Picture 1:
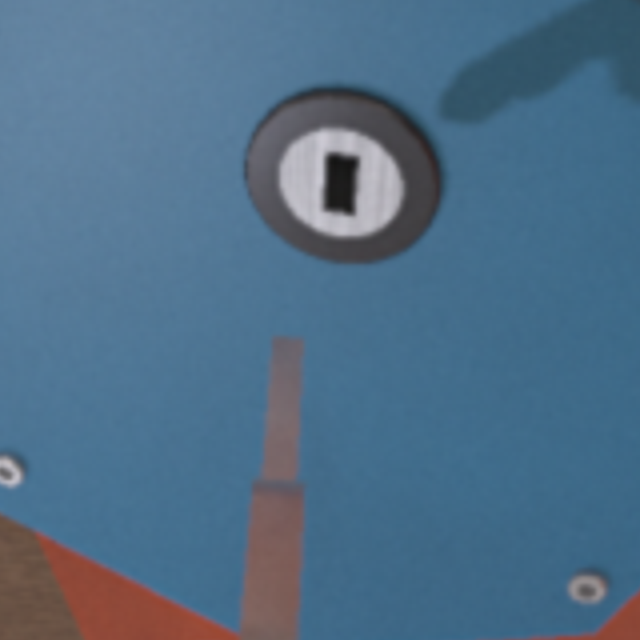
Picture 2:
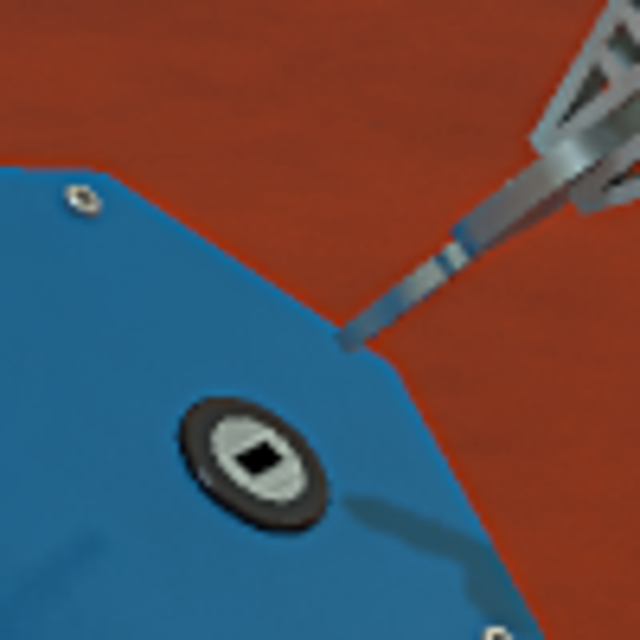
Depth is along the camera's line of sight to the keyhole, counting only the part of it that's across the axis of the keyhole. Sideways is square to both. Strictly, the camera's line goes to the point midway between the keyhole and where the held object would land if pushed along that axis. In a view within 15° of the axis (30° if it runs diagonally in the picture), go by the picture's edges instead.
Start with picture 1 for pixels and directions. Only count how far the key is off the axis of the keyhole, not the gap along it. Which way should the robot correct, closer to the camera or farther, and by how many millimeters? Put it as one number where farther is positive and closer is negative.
-3 mm
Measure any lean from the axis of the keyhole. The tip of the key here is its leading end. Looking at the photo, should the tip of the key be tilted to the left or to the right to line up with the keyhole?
To the right.
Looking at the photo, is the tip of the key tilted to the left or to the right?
To the left.
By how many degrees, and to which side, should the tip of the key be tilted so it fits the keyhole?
11° to the right
